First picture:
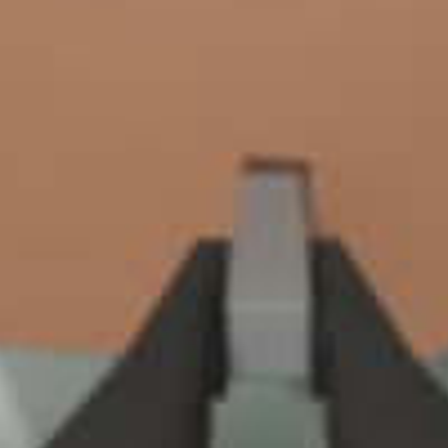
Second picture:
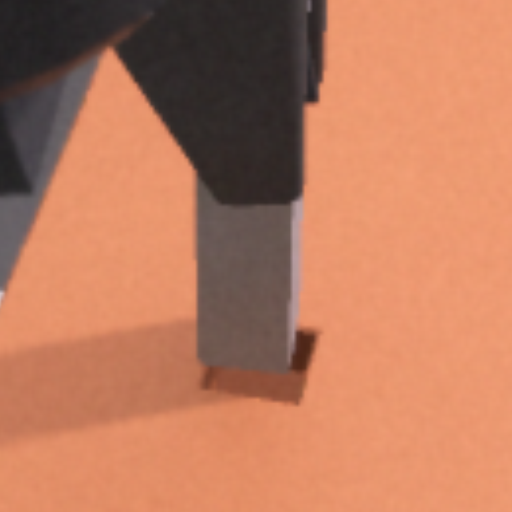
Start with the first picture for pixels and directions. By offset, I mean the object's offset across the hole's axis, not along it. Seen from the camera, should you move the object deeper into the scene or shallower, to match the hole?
Shallower
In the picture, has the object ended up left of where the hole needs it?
Yes
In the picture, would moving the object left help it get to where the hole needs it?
No
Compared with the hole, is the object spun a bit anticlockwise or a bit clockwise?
anticlockwise
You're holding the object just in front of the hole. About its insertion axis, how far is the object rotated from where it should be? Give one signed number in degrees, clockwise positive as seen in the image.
-5°
